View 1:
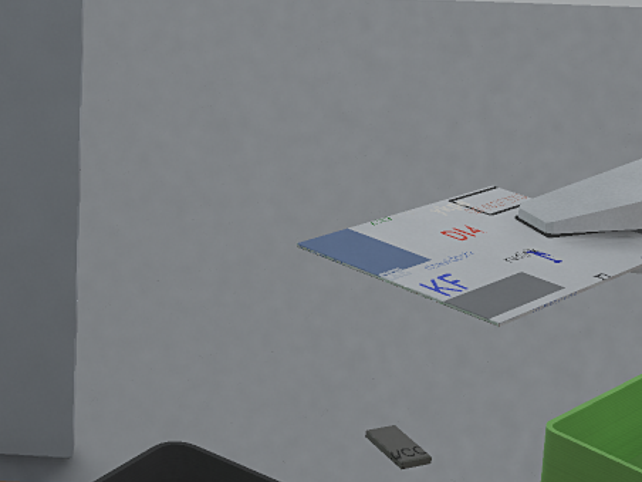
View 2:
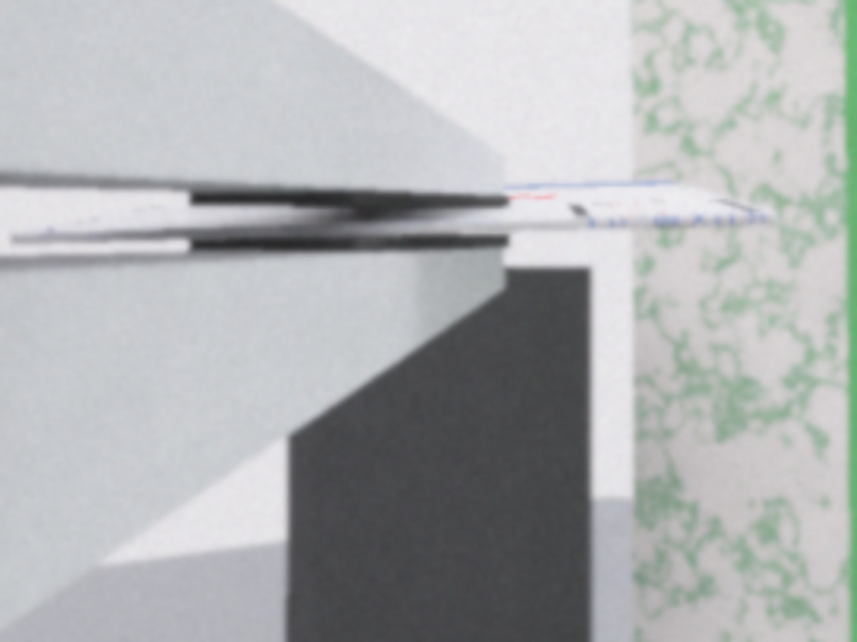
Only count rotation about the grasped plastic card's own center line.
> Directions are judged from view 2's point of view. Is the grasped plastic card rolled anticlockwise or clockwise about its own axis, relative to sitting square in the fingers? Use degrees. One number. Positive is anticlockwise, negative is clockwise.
1.6

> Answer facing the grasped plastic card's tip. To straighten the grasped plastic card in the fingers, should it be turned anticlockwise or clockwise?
Anticlockwise
